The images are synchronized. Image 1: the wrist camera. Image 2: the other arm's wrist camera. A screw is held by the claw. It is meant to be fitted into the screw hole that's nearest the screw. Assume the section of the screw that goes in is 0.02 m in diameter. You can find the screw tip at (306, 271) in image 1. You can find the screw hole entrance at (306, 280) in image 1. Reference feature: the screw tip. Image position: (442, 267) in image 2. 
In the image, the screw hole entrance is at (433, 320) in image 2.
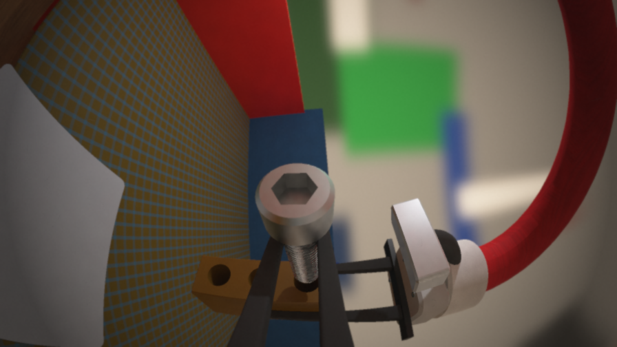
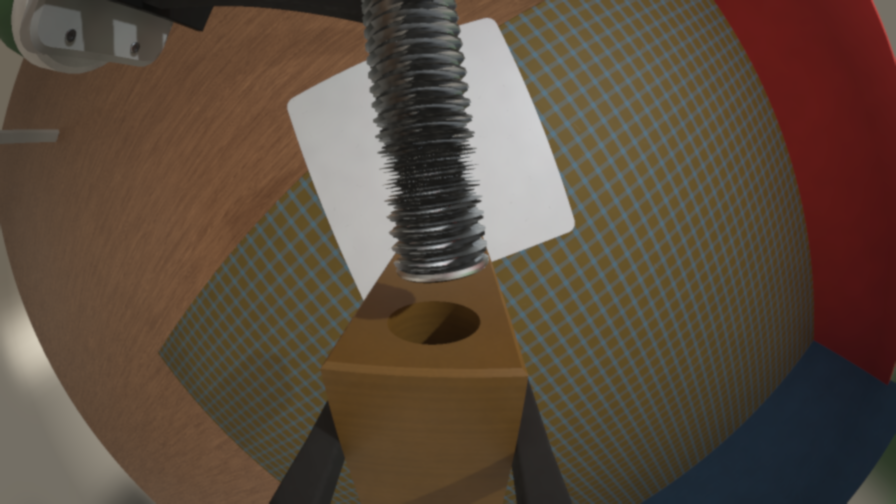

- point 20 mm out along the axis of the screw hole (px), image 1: (306, 269)
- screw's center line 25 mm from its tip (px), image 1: (304, 258)
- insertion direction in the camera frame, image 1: [0.03, 0.78, 0.62]
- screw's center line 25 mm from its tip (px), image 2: (426, 146)
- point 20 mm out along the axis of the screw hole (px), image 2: (432, 231)
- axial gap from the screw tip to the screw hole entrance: 12 mm
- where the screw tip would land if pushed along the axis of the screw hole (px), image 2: (443, 320)
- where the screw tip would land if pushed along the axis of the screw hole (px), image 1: (307, 277)
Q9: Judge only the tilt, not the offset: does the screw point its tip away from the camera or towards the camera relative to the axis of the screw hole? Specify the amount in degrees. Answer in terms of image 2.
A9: 1° towards
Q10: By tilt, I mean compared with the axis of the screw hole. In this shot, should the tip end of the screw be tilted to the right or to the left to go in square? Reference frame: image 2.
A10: It should be tilted to the left.
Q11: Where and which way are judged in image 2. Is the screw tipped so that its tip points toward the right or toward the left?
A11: Its tip points toward the right.
